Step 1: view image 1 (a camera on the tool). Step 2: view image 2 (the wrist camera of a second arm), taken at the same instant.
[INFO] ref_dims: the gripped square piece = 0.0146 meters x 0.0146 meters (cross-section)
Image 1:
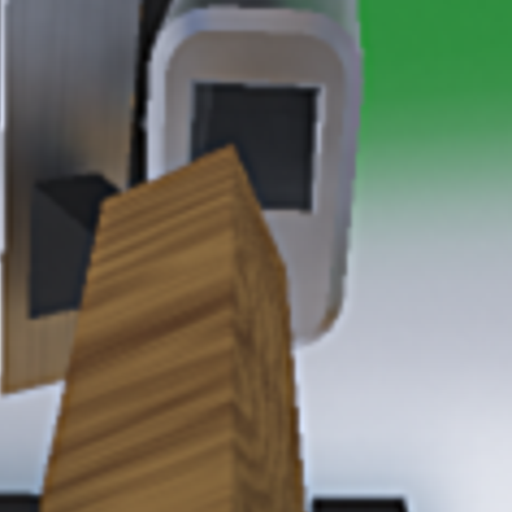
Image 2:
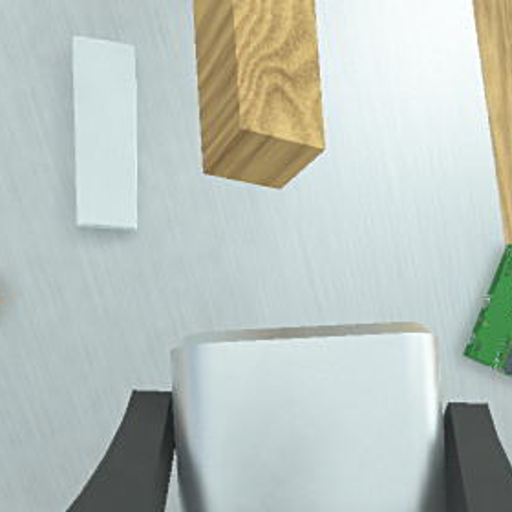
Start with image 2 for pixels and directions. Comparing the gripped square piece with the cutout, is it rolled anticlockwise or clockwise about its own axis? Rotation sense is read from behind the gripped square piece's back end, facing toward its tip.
anticlockwise

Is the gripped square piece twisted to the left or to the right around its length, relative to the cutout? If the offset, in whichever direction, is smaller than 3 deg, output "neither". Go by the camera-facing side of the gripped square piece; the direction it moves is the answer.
right

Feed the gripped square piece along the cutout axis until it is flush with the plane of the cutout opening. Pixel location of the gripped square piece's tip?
(274,335)

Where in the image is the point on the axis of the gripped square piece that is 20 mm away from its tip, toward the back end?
(254,42)

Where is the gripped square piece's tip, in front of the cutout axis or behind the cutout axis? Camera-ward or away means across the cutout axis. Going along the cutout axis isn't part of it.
in front

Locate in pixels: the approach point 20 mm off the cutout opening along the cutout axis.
(260,221)

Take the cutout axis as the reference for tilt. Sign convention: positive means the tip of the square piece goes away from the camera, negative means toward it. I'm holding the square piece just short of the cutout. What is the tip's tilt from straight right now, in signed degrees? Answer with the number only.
-3

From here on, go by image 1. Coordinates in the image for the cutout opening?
(253,149)

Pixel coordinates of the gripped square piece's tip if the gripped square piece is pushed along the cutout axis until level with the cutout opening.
(213,154)

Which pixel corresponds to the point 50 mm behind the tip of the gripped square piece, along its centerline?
(182,471)

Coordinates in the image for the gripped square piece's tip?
(196,235)

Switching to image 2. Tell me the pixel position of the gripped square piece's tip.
(262,161)

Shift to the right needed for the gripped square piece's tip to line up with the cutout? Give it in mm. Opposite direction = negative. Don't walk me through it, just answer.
-1.0

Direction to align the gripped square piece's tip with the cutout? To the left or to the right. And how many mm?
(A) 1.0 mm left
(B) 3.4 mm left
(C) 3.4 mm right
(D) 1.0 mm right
A

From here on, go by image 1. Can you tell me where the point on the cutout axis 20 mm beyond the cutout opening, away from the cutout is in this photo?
(245,205)

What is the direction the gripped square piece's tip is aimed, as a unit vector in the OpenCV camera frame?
[0.04, -0.53, 0.85]

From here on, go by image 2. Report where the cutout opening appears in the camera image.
(268,340)

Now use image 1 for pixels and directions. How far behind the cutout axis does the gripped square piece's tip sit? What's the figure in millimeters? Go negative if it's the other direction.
1.4

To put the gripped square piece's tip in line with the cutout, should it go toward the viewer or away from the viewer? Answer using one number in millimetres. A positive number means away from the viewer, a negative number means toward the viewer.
-1.4
